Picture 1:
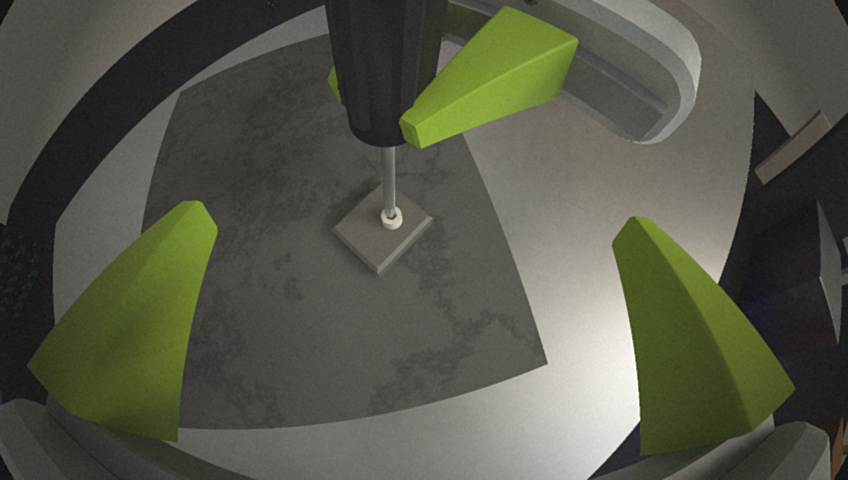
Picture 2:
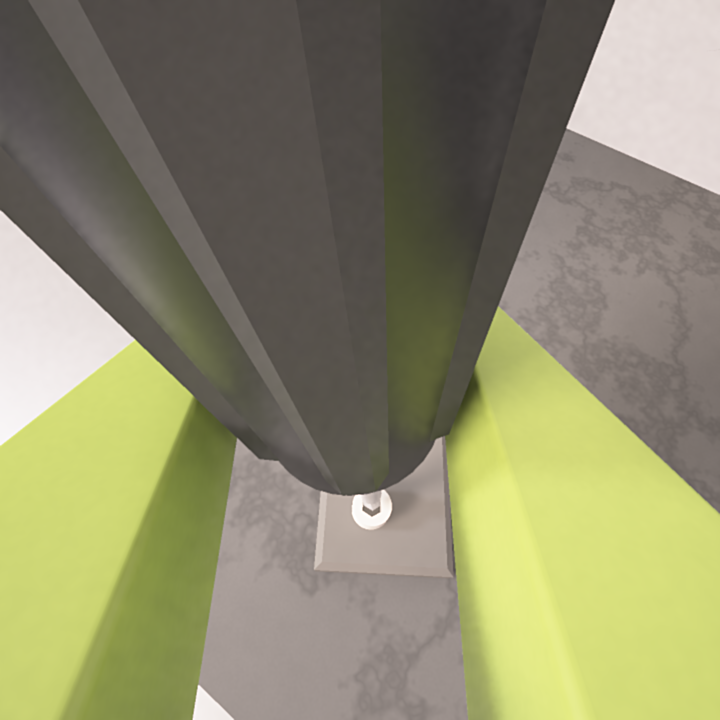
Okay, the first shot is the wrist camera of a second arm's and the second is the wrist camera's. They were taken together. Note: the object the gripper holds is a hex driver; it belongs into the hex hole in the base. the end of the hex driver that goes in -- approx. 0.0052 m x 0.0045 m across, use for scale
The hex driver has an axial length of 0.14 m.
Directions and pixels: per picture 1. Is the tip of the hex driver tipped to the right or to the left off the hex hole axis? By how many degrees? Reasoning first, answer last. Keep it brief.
Tip at (389,213)
50 mm back along its center line: (387,155)
If it were straight, that would be at (375,150)
The difference has a component of 10.9 px to the right
At about 2.87 px/mm, that's 10.9 / 2.87 = 3.8 mm
Its top leans asin(3.8 / 50) = 4° that way, so its tip points to the left
So: left, 4 degrees

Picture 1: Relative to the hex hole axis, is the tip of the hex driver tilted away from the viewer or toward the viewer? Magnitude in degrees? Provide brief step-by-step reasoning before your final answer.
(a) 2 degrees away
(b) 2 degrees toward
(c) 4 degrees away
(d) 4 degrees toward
Tip at (389,213)
50 mm back along its center line: (387,155)
If it were straight, that would be at (375,150)
The difference has a component of 7.2 px toward the viewer
At about 2.2 px/mm, that's 7.2 / 2.2 = 3.3 mm
Its top leans asin(3.3 / 50) = 4° that way, so its tip points away from the viewer
So: c

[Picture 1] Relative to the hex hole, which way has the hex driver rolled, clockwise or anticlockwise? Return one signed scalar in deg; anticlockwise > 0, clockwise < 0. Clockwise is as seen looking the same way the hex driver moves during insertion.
2

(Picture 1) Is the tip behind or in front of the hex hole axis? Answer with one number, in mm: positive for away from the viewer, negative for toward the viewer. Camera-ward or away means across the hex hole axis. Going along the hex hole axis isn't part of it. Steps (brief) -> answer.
Tip at (389,213), hex hole at (391,214)
Gap along the axis ≈ 3.2 mm
Pushed straight in, it lands at (390,216)
Its miss has a component of 0.9 px toward the viewer
Scale that way ≈ 1.76 px/mm
Offset = 0.9 / 1.76 = 0.5 mm
So: -0.5

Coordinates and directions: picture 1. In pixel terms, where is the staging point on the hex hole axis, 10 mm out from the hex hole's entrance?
(389,205)

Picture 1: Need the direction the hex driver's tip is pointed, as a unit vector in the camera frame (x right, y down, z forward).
[-0.09, 0.32, 0.94]

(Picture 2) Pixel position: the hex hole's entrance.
(372,505)

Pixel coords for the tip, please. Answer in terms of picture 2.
(372,500)

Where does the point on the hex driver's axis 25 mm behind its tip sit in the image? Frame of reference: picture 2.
(368,480)

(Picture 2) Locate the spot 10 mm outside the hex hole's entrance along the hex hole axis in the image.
(374,498)

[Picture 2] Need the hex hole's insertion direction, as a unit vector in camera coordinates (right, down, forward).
[-0.04, 0.47, 0.88]

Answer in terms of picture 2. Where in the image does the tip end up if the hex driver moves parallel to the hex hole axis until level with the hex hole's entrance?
(371,502)
